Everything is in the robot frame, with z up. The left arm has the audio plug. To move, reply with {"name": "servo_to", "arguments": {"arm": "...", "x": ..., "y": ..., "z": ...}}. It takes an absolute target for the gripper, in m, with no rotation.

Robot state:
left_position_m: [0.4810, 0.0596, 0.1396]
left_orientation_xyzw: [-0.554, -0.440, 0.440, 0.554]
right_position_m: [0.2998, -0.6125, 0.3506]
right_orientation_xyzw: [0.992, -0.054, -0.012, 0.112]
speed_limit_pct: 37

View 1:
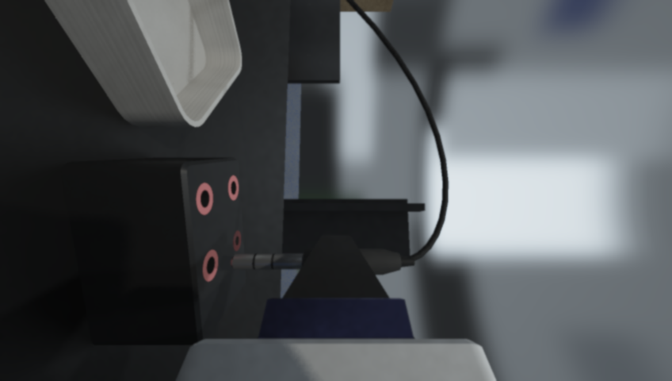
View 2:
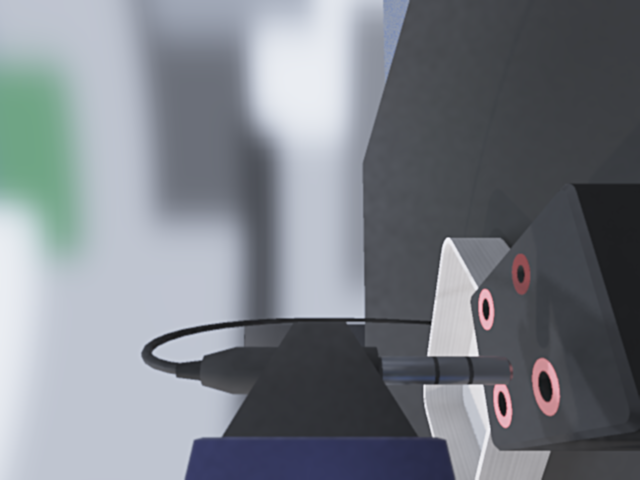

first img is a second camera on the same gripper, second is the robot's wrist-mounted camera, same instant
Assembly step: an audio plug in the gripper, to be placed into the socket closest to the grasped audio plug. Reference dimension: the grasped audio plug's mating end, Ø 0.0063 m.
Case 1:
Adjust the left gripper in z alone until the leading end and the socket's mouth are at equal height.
{"name": "servo_to", "arguments": {"arm": "left", "x": 0.4810, "y": 0.0596, "z": 0.1320}}
